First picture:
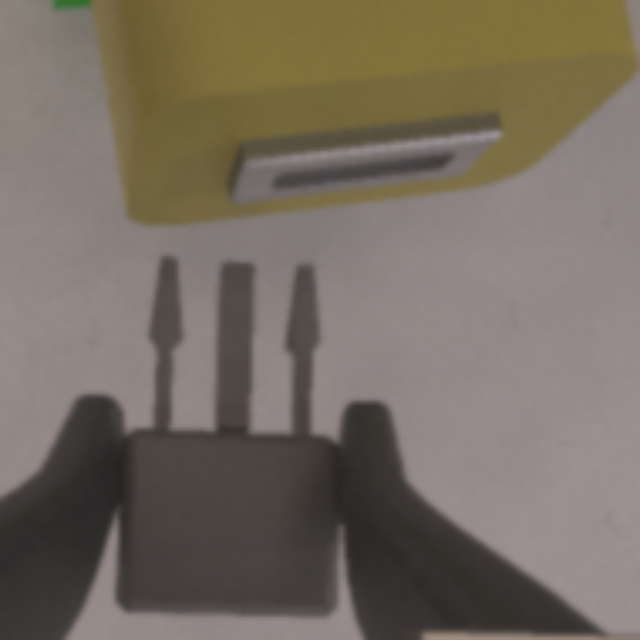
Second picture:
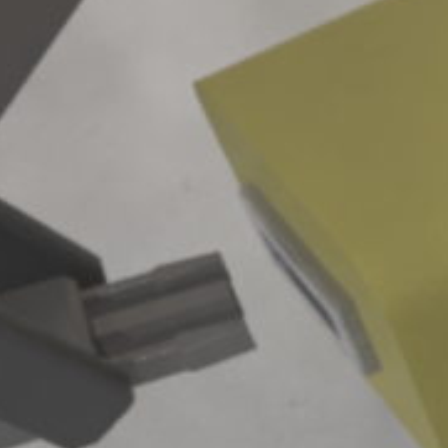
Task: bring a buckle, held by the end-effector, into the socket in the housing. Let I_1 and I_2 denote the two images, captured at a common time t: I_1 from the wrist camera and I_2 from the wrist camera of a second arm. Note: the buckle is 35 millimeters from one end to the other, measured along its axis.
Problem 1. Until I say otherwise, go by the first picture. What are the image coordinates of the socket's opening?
[362, 171]
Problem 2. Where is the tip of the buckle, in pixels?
[236, 267]
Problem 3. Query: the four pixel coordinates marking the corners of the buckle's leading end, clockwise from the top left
[160, 256], [315, 264], [309, 277], [160, 269]
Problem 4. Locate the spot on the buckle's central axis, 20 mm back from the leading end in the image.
[230, 463]
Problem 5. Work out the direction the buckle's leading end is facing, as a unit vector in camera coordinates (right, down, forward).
[0.03, -0.98, 0.19]
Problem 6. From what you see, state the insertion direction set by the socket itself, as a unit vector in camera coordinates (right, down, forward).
[-0.17, -0.98, 0.11]
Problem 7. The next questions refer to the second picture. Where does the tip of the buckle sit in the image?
[238, 298]
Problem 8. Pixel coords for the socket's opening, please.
[300, 284]
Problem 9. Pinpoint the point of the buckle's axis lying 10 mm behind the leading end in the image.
[157, 323]
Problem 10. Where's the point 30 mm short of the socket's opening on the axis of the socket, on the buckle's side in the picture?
[54, 412]
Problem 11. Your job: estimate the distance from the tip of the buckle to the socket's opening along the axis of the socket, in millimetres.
5.6
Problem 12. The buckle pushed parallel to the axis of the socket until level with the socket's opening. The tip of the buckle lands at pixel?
[278, 278]
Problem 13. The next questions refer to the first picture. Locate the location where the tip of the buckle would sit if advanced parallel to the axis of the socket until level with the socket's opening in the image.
[227, 214]
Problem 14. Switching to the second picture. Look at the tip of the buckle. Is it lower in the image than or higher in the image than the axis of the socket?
higher
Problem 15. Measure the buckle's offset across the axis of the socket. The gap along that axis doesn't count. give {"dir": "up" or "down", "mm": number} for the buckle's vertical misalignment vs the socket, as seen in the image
{"dir": "up", "mm": 1.8}
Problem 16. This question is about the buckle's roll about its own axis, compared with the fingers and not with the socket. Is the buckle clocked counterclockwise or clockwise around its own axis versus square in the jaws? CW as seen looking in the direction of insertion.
clockwise
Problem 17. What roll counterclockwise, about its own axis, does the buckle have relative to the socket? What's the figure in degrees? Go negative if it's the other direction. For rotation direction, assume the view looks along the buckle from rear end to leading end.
3
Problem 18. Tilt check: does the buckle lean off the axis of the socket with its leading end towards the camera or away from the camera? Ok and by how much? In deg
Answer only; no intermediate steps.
7 degrees towards
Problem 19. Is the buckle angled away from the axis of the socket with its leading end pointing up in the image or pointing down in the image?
down
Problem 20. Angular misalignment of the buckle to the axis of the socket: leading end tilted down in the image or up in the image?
down
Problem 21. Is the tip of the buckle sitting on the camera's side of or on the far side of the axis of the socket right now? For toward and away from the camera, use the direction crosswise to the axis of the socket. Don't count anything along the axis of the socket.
far side
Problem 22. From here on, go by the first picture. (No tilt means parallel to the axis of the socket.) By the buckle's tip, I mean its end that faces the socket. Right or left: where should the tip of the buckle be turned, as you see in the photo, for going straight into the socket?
left
